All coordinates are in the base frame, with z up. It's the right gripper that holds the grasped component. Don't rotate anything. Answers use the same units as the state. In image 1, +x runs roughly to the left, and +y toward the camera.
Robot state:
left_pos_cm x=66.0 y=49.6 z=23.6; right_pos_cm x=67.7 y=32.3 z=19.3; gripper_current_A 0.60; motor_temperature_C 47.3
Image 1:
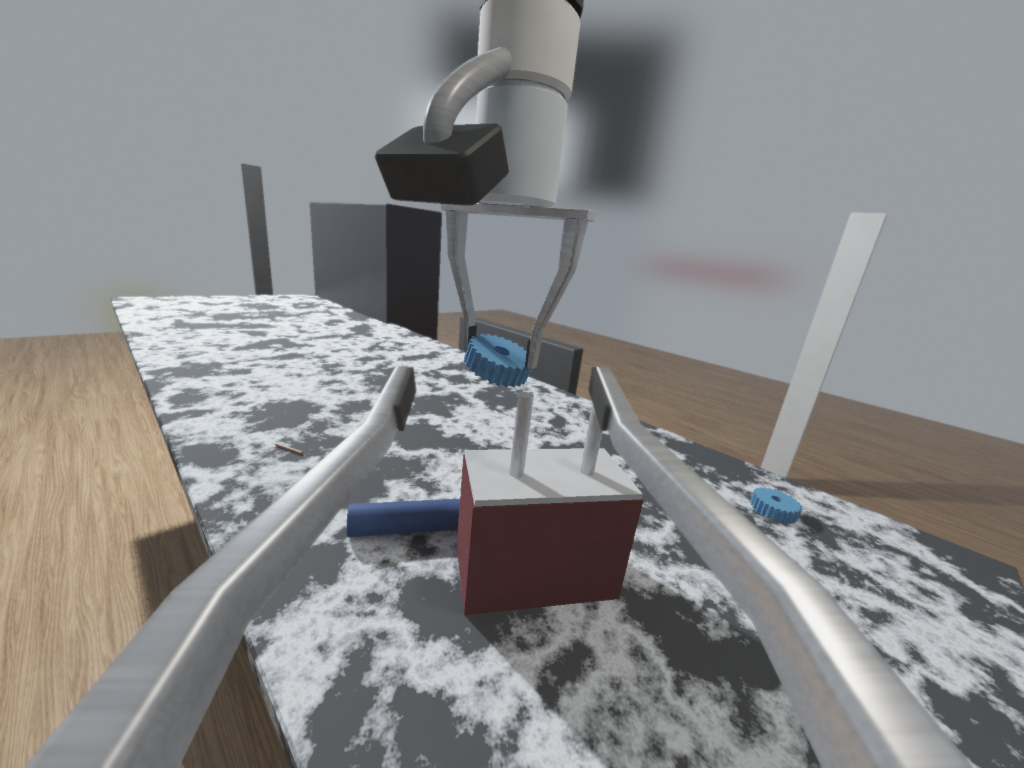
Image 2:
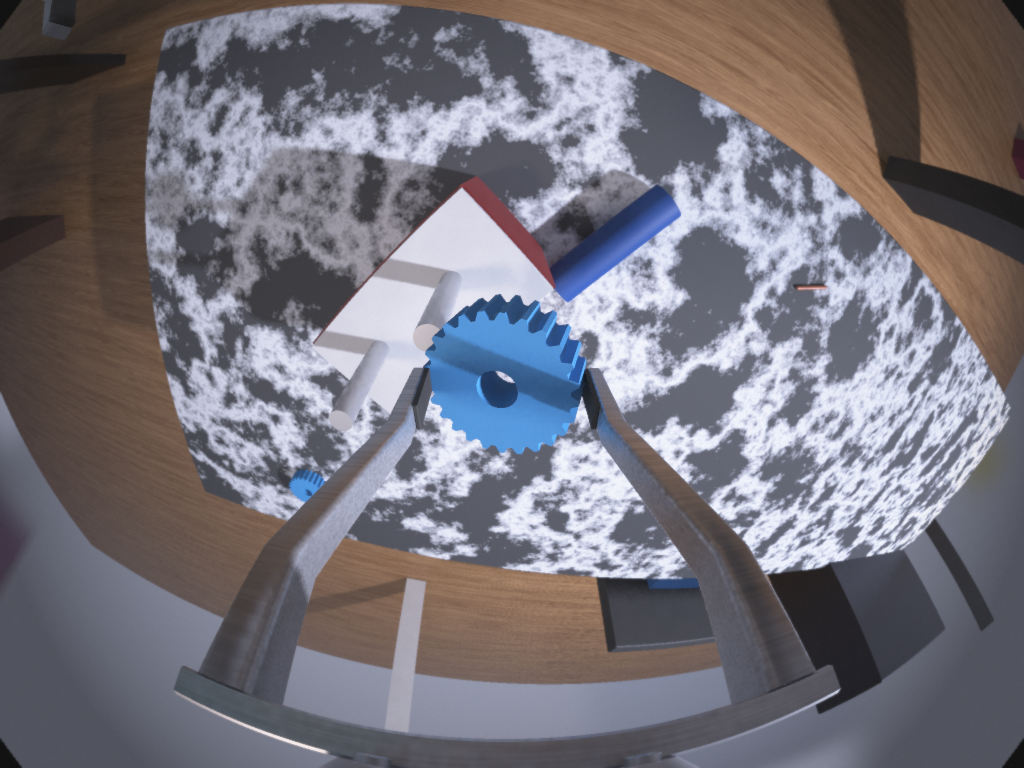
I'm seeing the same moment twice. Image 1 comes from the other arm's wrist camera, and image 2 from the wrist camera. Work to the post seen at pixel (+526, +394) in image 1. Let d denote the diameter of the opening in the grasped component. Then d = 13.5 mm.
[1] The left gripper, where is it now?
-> x=66.0 y=49.6 z=23.6
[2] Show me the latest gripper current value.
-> 0.60 A
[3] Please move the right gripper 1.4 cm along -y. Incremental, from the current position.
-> x=0.0 y=-1.4 z=0.0
